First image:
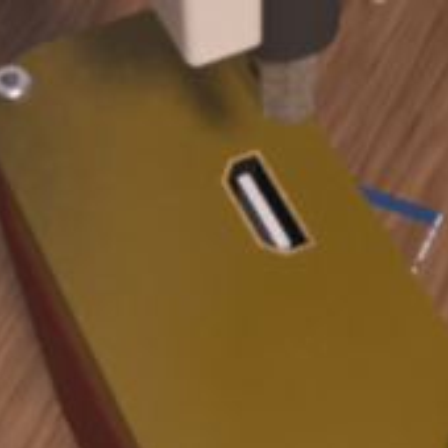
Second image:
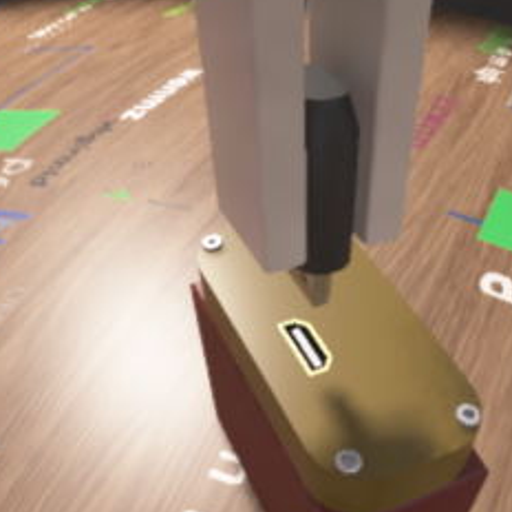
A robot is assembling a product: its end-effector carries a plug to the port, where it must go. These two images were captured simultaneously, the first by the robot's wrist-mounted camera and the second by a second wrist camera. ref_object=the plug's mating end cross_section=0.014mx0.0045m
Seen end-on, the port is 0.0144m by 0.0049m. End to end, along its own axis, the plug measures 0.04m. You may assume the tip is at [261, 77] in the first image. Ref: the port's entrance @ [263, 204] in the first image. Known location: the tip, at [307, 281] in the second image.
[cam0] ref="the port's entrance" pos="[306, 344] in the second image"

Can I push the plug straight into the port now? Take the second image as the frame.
Yes. It's lined up and straight, so slide it straight in.

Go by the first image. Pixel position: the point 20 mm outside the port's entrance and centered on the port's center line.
[263, 53]

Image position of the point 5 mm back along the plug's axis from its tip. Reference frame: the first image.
[261, 32]

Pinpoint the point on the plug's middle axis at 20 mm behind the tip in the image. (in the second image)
[307, 191]

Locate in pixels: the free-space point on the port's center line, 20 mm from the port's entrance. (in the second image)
[306, 270]

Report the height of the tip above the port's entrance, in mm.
17.3 mm

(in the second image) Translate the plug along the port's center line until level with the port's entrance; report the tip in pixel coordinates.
[307, 344]

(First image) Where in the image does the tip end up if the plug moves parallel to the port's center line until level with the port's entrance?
[261, 204]
